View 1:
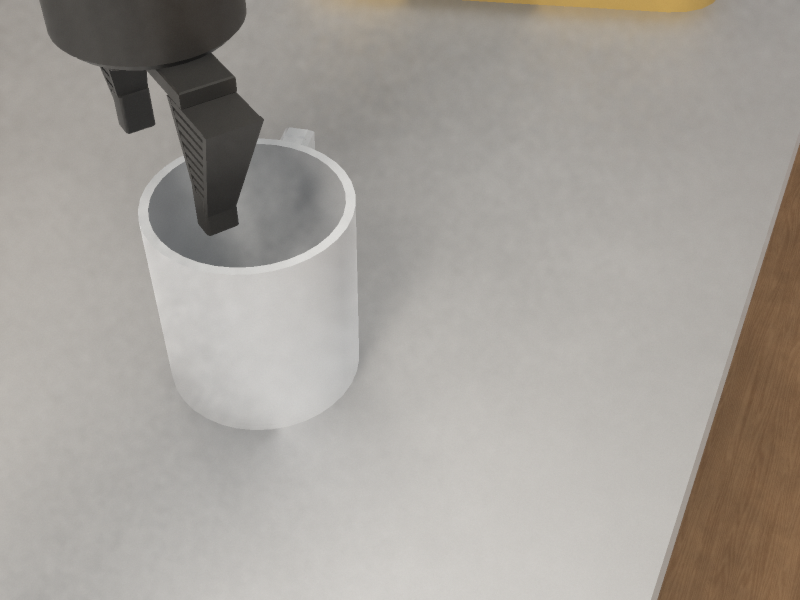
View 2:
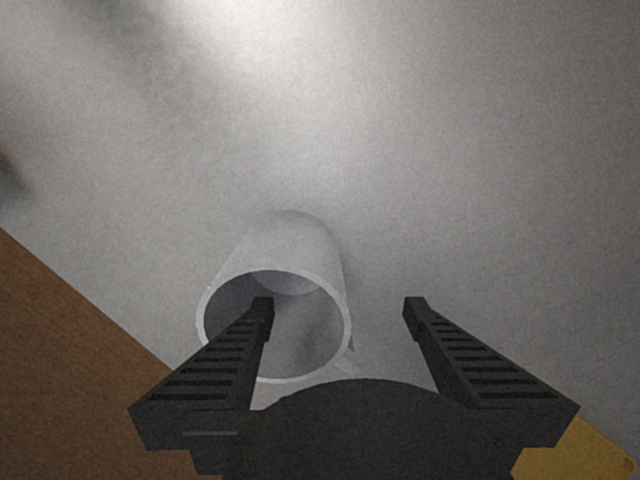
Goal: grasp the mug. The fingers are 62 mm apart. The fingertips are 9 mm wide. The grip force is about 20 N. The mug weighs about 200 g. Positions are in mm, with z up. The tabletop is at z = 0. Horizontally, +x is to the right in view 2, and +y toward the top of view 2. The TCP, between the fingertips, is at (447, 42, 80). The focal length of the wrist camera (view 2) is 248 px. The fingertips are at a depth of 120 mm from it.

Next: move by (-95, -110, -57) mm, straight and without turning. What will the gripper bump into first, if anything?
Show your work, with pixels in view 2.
Path of the gripper's tip: (338, 306) to (221, 367)
Height above the table: 80 mm to 22 mm
After 33 mm, a finger hits the mug at (216, 353).
Answer: The mug

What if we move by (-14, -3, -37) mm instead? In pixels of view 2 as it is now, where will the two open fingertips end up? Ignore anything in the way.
(261, 271) and (360, 271)

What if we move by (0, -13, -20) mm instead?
(281, 302) and (389, 302)

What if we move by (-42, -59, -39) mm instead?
(230, 337) and (317, 337)

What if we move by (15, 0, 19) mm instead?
(302, 336) and (452, 335)
